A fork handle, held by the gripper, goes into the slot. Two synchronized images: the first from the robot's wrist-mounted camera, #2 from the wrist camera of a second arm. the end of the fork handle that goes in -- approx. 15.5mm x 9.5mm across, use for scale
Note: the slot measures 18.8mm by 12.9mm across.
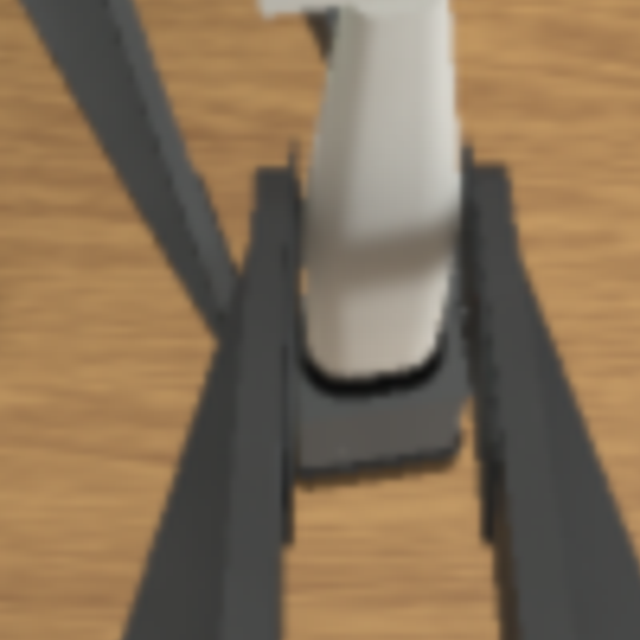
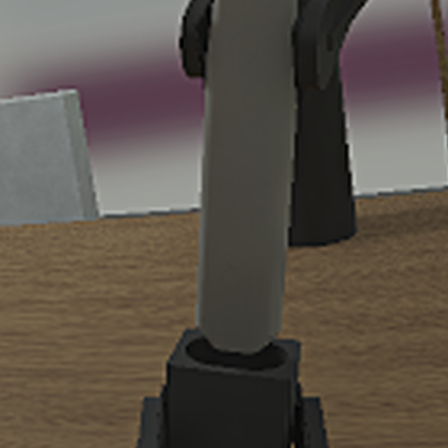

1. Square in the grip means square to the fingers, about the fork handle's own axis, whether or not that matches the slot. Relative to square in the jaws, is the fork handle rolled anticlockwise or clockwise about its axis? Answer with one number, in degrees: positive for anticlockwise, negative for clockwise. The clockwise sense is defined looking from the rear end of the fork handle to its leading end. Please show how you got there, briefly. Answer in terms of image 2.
Across its leading end, its midline runs from (211, 342) to (262, 348)
Square in the fingers, that would run from (212, 340) to (261, 349)
So it's rolled about 8° anticlockwise
Answer: 8
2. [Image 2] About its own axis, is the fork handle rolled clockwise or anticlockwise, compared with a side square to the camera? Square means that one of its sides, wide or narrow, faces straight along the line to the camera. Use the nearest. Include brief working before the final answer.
Across its leading end, its midline runs from (211, 342) to (262, 348)
Square to the camera, that would run from (211, 343) to (262, 346)
So it's rolled about 8° clockwise
Answer: Clockwise
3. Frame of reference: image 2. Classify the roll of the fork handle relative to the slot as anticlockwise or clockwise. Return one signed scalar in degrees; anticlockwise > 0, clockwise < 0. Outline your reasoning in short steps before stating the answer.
Across its leading end, its midline runs from (211, 342) to (262, 348)
Matched to the slot, that would run from (211, 342) to (262, 348)
So it's rolled about 0°
Answer: 0
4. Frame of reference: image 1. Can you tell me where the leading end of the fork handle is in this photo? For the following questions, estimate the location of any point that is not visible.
(371, 342)
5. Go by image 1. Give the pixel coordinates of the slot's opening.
(371, 347)
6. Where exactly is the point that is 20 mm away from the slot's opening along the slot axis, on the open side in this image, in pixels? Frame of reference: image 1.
(374, 307)
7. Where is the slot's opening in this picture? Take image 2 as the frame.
(236, 352)
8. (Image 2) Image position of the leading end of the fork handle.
(236, 345)
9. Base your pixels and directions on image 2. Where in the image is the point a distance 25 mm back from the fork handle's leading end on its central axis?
(244, 213)
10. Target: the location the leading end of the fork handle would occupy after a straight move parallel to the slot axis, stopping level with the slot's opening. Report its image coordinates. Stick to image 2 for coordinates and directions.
(236, 353)
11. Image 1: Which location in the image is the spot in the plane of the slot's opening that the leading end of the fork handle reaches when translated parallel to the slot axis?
(371, 345)
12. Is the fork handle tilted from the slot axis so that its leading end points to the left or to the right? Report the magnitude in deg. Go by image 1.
0°
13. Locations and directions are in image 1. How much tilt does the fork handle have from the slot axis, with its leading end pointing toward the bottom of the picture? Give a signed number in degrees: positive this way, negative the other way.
0
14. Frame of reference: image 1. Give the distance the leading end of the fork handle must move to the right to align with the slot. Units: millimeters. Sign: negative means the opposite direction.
0.0
